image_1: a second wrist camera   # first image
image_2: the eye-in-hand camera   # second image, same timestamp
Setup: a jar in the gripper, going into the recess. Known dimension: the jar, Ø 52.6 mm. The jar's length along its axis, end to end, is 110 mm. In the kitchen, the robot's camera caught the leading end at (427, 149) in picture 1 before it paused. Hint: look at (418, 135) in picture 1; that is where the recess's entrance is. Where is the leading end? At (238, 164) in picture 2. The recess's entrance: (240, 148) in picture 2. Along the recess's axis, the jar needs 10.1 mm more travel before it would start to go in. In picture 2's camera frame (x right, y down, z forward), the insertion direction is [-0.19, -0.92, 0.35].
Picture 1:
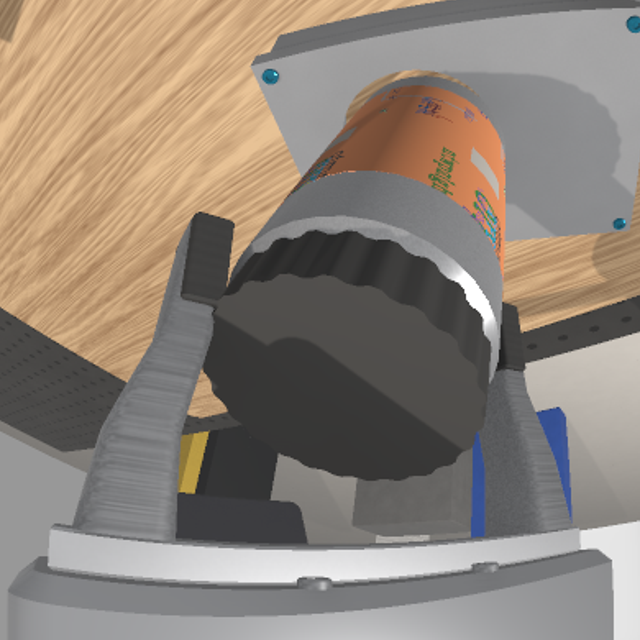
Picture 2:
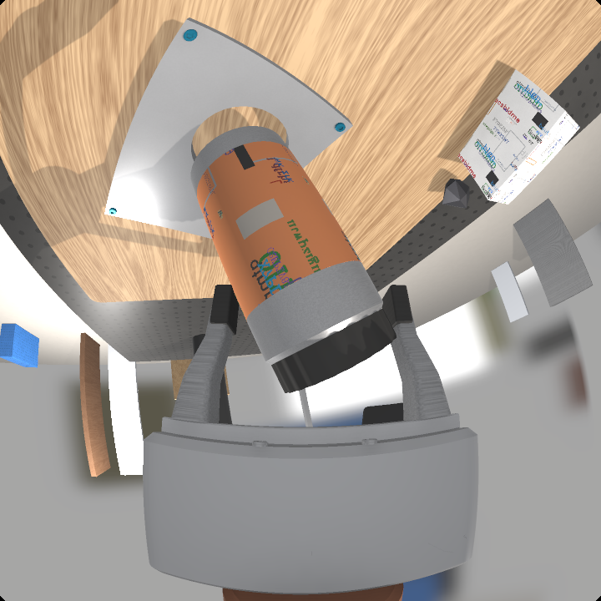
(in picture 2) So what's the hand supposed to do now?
Swing the jar's rear end 16.3° left and 6.2° towards the camera, pivoting on its leading end. Shift the jar 1 mm right and 3 mm towards the camera. Then guide it straight in.
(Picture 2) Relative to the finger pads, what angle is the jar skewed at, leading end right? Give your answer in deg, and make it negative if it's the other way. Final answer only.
-26.2
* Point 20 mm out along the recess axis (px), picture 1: (417, 170)
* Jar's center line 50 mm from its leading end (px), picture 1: (401, 220)
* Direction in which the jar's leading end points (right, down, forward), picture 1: [0.27, -0.60, 0.75]
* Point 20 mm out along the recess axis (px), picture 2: (241, 170)
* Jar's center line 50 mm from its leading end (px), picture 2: (276, 238)
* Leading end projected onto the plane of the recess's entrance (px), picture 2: (237, 153)
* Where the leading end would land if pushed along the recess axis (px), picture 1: (427, 132)
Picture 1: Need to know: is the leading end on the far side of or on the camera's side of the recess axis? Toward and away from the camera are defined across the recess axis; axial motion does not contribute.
Camera's side
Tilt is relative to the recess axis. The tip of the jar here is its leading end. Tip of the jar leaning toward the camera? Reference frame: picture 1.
No
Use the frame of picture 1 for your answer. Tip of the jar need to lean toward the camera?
Yes
